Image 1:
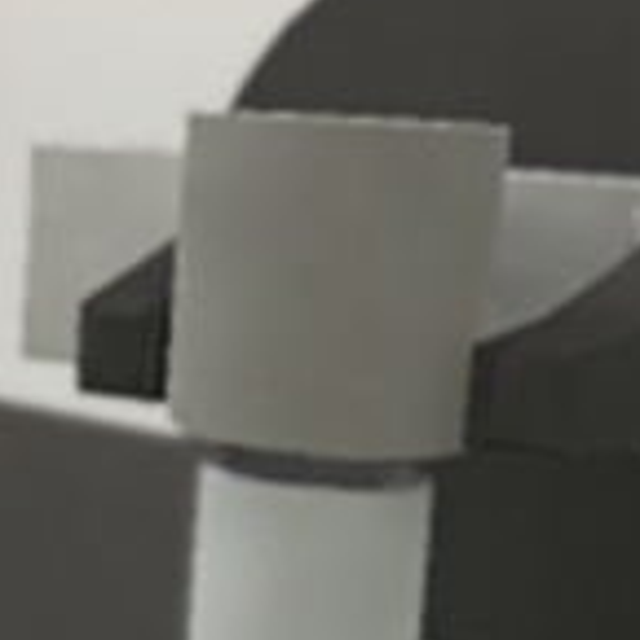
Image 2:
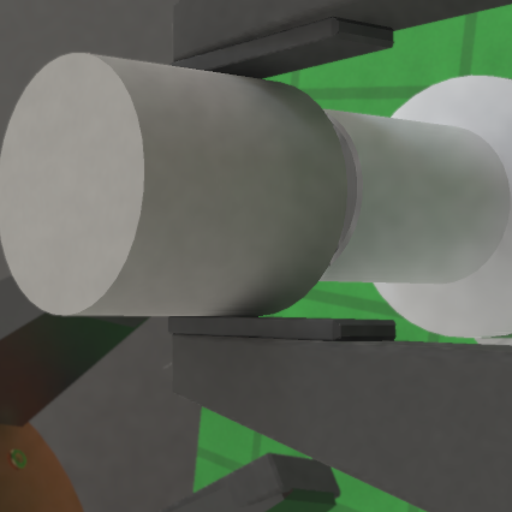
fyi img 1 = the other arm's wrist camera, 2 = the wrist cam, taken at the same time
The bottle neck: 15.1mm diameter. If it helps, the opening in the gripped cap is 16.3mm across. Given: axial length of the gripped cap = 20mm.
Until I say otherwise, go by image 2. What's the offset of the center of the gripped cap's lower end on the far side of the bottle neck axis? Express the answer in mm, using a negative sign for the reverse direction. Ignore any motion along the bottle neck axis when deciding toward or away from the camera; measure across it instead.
1.1

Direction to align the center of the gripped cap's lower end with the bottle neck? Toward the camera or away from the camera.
Toward
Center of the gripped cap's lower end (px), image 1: [321, 430]
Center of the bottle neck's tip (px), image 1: [316, 467]
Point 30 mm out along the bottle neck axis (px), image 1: [352, 6]
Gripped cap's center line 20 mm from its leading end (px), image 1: [345, 122]
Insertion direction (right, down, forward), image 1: [-0.05, 0.98, 0.17]
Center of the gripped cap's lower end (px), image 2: [257, 199]
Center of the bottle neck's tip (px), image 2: [291, 193]
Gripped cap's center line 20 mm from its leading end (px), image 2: [64, 184]
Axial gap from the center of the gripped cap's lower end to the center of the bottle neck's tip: 2.7 mm
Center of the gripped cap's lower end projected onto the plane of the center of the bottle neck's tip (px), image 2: [280, 200]
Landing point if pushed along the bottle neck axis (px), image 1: [318, 471]
